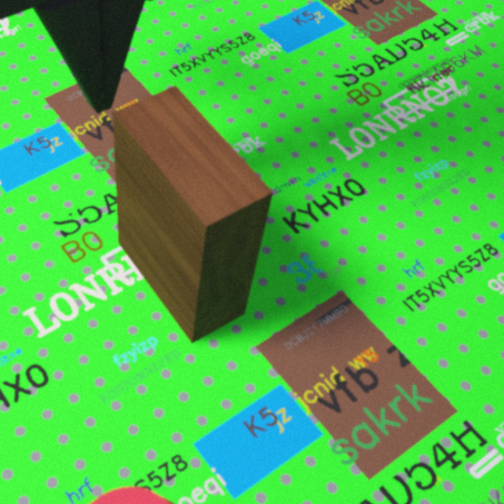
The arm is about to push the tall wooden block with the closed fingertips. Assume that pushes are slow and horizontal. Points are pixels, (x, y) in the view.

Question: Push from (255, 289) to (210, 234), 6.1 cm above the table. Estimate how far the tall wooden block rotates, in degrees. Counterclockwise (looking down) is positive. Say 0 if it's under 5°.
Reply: 0
